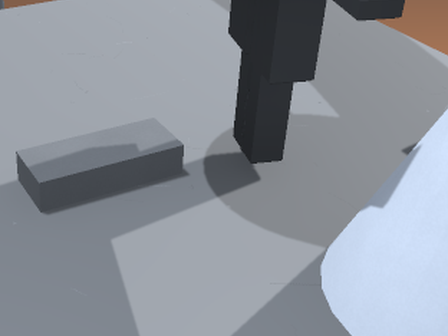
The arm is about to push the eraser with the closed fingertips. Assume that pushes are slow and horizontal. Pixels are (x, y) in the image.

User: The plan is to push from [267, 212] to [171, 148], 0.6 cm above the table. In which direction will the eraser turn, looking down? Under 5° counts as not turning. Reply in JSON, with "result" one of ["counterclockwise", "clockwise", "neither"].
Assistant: {"result": "counterclockwise"}
